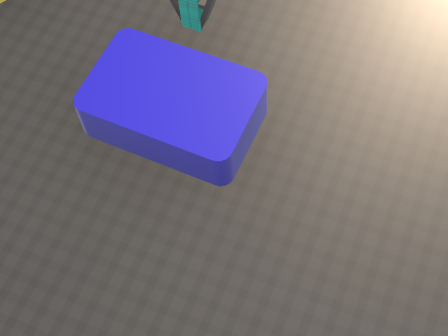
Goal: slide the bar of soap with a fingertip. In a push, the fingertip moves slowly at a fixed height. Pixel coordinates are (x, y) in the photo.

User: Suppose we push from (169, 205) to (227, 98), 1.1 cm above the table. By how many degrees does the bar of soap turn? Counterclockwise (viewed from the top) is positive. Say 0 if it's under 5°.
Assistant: 42
